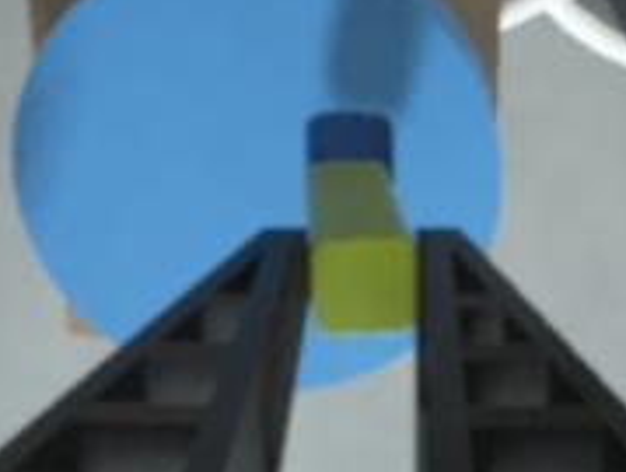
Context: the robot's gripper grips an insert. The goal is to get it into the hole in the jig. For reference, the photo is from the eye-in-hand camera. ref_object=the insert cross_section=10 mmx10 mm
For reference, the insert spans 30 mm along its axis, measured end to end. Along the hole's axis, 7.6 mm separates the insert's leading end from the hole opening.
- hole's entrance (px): (349, 154)
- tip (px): (345, 200)
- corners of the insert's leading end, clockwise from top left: (303, 162), (386, 159), (387, 238), (306, 242)
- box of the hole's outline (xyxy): [304, 112, 394, 194]
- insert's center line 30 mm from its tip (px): (364, 286)
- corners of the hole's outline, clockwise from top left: (304, 112), (394, 113), (393, 194), (306, 193)
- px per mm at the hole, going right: 8.0
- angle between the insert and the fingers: 9°
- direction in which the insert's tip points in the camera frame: [-0.11, -0.28, 0.95]
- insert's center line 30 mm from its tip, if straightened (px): (329, 334)
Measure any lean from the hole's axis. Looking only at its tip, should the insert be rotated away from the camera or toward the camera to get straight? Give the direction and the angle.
Toward the camera, 11°
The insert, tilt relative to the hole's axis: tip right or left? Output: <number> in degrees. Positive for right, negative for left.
-5
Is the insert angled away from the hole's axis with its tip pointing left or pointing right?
left
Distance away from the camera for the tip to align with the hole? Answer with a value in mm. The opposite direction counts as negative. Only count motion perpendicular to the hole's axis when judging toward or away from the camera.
-3
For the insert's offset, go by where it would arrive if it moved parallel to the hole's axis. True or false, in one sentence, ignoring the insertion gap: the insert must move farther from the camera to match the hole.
False, it must not move farther from the camera.
